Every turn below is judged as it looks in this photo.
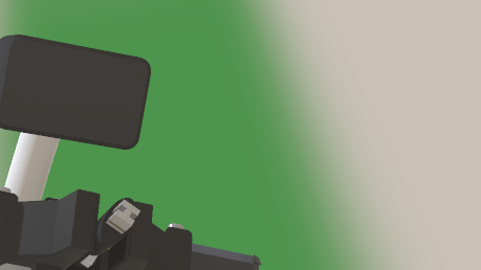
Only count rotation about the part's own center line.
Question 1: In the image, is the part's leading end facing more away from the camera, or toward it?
toward

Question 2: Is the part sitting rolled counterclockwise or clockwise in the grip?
clockwise

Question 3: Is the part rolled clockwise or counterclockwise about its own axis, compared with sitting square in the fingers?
clockwise
